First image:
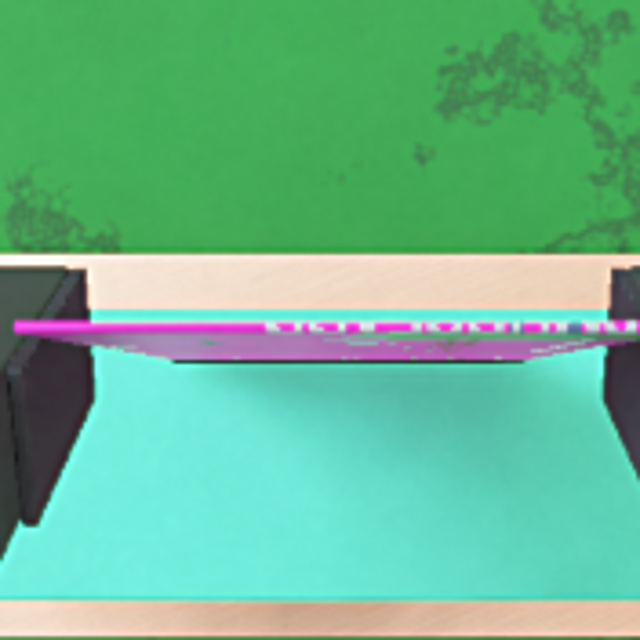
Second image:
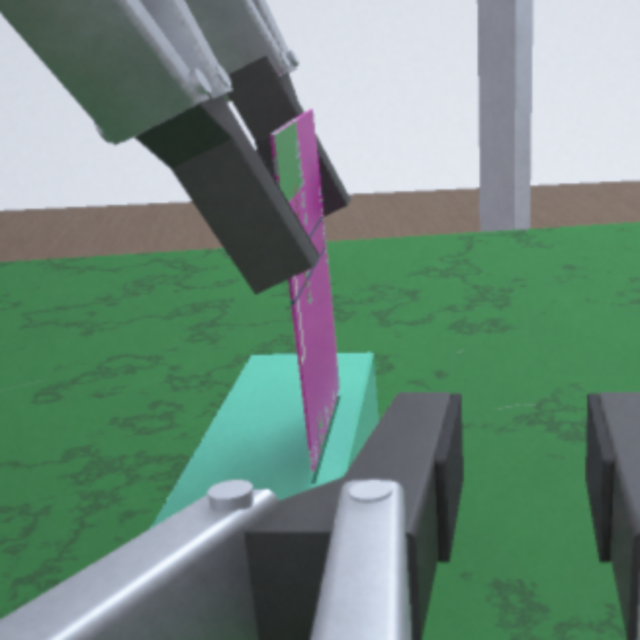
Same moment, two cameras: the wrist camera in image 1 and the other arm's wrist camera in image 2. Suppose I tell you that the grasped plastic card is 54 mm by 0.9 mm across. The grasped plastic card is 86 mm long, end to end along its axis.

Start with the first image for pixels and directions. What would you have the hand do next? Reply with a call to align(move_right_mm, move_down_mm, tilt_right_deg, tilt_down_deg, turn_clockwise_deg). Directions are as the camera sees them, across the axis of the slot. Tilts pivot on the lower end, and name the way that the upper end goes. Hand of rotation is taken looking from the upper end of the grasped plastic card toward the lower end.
align(0.0, 0.2, 0, 0, 0)
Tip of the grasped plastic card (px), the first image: (349, 356)
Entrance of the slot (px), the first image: (348, 358)
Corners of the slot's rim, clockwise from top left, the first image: (178, 354), (518, 354), (518, 362), (178, 362)
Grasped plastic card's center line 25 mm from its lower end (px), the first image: (349, 351)
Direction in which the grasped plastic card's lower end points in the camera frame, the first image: [0.00, 0.09, 1.00]
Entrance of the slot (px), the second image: (327, 435)
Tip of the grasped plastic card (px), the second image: (327, 425)
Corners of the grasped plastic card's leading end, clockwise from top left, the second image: (336, 389), (339, 389), (315, 469), (311, 469)
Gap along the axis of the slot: 0.0032 m
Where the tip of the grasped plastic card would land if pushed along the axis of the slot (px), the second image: (328, 435)
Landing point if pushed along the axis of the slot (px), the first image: (348, 357)
